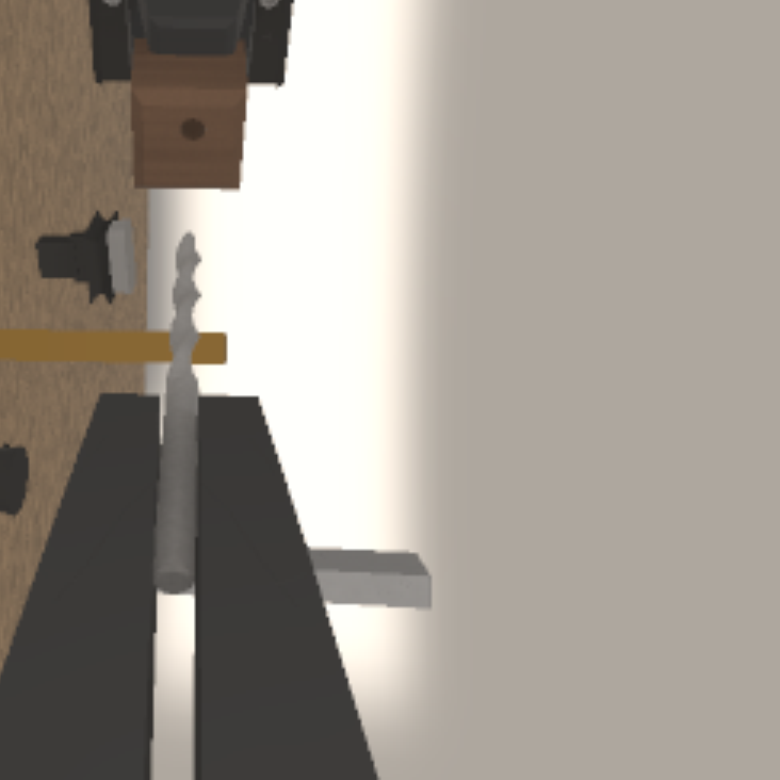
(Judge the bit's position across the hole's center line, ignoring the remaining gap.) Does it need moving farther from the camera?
No.
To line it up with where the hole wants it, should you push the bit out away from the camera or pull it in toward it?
Pull in
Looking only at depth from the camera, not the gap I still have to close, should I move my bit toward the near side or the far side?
Toward the near side.
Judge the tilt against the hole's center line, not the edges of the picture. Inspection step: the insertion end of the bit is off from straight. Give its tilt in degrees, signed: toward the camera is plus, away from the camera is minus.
-13°
